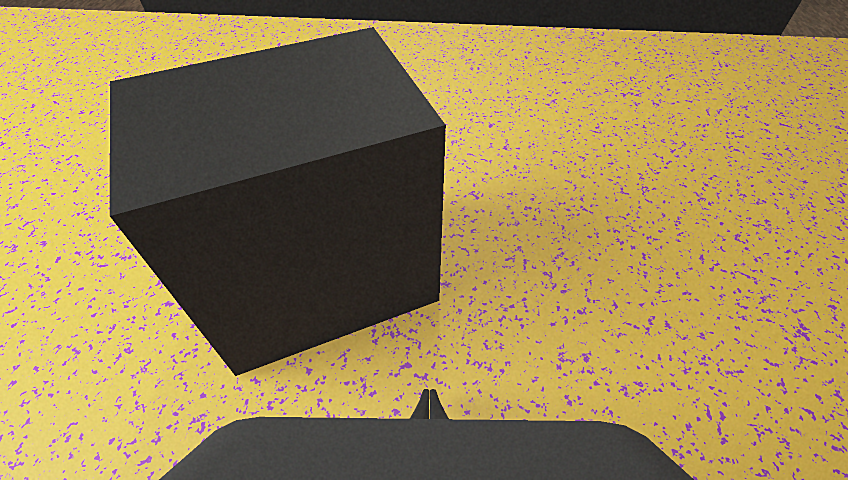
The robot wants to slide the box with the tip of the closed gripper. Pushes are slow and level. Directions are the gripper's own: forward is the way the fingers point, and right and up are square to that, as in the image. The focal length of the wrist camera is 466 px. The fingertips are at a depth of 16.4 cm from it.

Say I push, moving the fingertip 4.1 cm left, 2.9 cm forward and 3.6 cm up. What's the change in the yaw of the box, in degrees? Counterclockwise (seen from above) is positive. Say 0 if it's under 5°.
0
